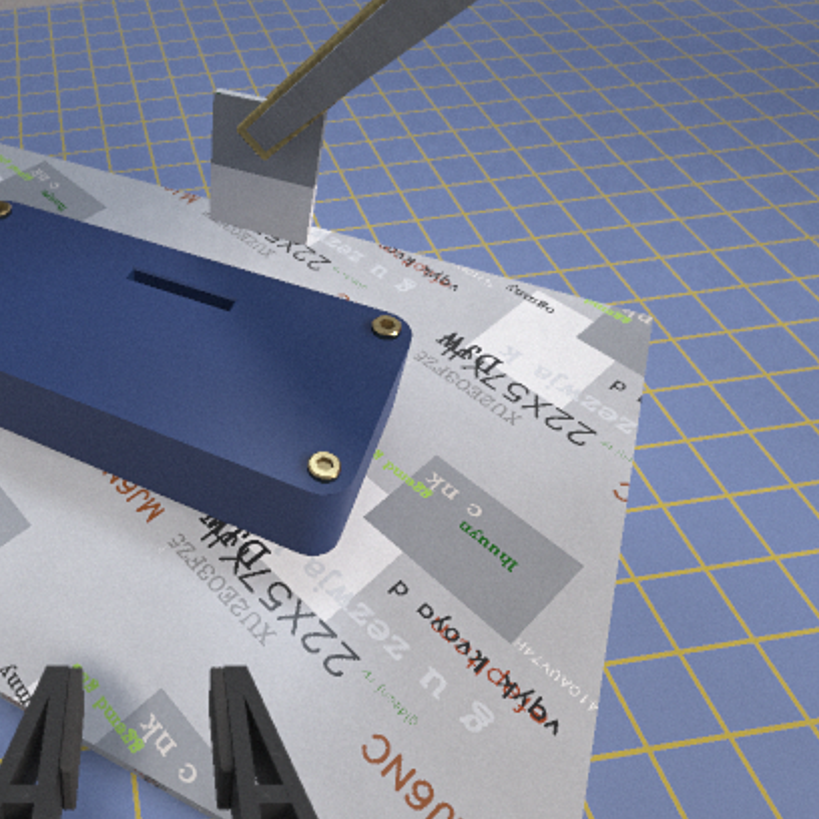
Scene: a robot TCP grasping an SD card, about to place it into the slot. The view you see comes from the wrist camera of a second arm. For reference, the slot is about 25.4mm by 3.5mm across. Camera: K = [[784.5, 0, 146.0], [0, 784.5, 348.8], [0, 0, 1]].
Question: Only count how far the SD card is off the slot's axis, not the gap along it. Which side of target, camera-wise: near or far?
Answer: Far.

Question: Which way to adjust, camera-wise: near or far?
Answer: Near.

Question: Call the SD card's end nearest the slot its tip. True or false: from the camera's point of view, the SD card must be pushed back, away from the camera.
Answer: False

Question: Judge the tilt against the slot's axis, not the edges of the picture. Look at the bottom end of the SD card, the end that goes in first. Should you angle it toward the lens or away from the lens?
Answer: away

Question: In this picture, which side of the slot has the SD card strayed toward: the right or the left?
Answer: It has strayed toward the right.

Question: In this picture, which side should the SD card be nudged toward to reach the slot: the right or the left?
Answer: It should be nudged toward the left.
